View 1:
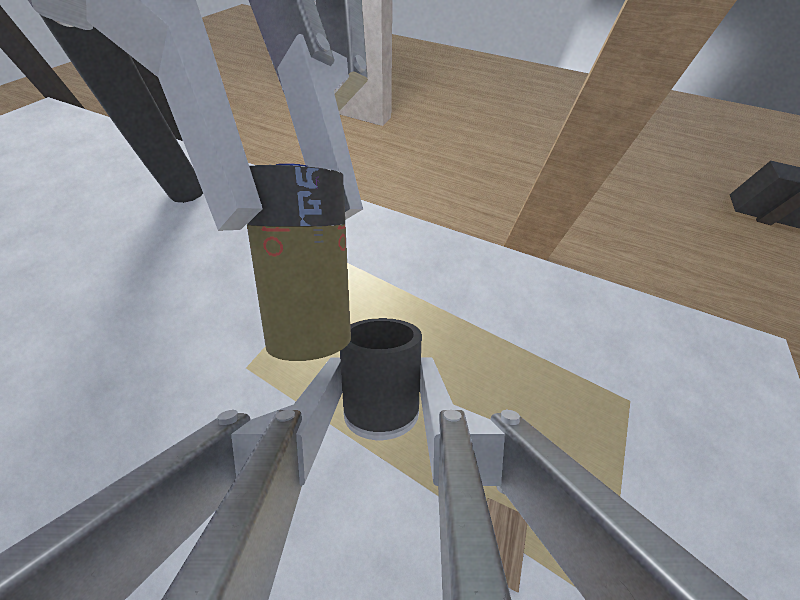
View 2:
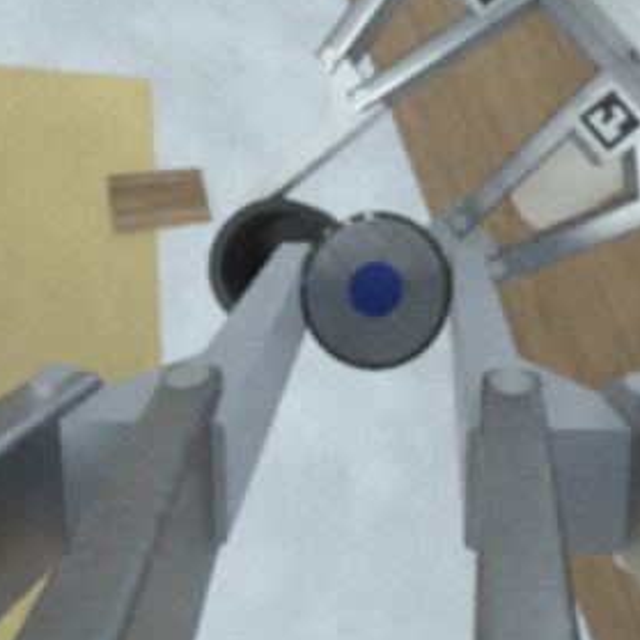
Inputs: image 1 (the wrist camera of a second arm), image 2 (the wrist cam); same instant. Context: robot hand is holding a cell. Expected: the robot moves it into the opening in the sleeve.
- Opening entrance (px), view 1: (380, 333)
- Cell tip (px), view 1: (310, 341)
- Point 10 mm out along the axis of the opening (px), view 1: (380, 310)
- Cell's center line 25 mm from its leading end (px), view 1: (302, 264)
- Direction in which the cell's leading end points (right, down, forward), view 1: [-0.01, 0.95, 0.31]
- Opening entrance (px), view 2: (272, 262)
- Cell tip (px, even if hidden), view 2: (390, 275)
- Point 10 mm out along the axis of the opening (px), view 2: (263, 263)
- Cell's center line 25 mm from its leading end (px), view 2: (384, 281)
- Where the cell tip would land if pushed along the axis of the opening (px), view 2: (392, 274)
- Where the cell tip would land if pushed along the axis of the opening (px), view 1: (312, 361)

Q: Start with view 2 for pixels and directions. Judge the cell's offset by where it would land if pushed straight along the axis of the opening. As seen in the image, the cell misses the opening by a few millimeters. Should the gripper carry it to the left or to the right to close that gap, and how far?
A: To the left, 30.6 mm

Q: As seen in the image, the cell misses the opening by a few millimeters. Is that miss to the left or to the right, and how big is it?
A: To the right, 30.6 mm

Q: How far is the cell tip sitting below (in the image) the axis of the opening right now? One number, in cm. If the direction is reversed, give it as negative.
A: 0.28

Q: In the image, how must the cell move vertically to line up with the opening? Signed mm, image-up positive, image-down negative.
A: +2.8 mm

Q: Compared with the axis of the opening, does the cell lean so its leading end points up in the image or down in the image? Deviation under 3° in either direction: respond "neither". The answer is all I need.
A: neither

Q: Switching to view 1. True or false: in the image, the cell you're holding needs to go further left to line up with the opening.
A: False

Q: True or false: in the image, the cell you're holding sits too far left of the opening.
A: True
